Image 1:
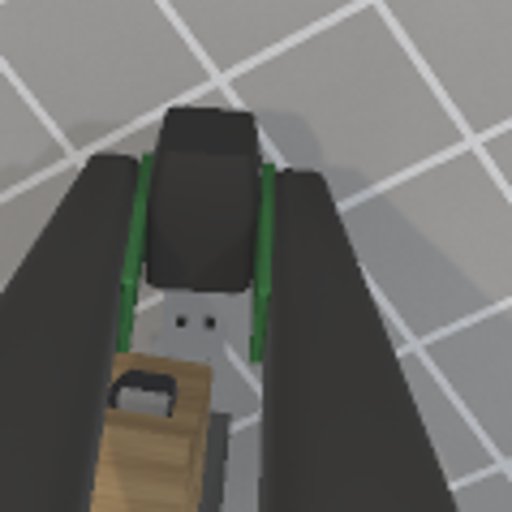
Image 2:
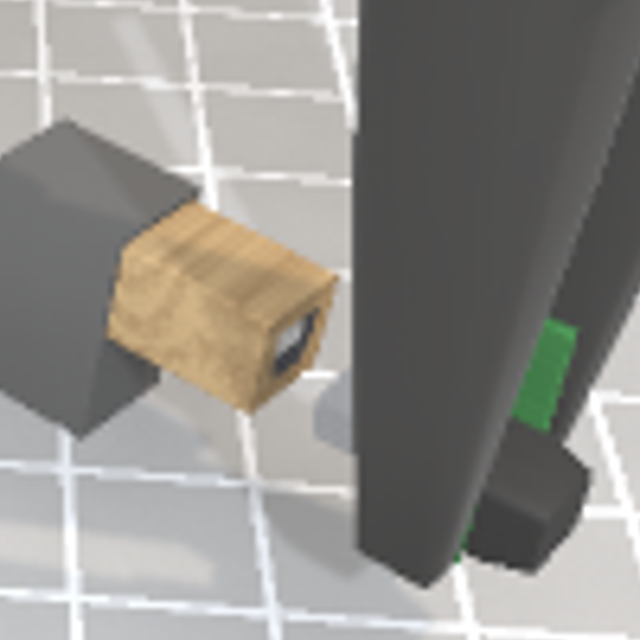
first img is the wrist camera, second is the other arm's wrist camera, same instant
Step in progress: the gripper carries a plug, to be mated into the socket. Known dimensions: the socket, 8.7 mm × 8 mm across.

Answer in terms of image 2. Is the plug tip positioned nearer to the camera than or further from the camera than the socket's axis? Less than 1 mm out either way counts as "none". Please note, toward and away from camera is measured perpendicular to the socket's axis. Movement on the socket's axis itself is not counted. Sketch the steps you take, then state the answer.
Image 2: tip at [330, 402], socket at [293, 345]
Image 1: tip at [194, 340], socket at [144, 391]
Let g be the gap along the axis, d the offset away from image 2's camera, and s the offset downward in image 2
s ≈ 3.9 mm
In image 2 it looks 7.3 mm out along the axis: 0.94 g + 0.34 d = 7.3
In image 1 it looks 5.8 mm across the axis (right is positive): -0.65 d + 0.76 s = 5.8
Solving: g = 9.3 mm, d = -4.4 mm
Final answer: nearer
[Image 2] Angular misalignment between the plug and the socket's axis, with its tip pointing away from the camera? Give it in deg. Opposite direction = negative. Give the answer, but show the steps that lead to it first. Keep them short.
If it were straight, the plug would be seen about 72° from end-on
It's seen about 72° from end-on
Its rear end leans 72 - 72 = 0°
Final answer: 0
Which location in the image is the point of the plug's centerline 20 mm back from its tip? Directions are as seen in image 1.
[203, 208]
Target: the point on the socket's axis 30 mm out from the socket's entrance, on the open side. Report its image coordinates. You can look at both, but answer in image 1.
[158, 197]
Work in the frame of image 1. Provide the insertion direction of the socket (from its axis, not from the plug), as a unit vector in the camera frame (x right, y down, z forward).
[-0.12, 0.89, 0.44]
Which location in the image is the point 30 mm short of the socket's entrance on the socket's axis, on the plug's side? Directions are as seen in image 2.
[506, 459]
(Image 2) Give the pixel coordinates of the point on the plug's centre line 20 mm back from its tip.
[476, 478]
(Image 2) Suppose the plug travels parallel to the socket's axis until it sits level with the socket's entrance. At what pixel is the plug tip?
[266, 367]
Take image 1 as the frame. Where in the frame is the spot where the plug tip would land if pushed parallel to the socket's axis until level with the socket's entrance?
[189, 397]
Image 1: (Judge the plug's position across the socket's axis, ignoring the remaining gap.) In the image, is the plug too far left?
No
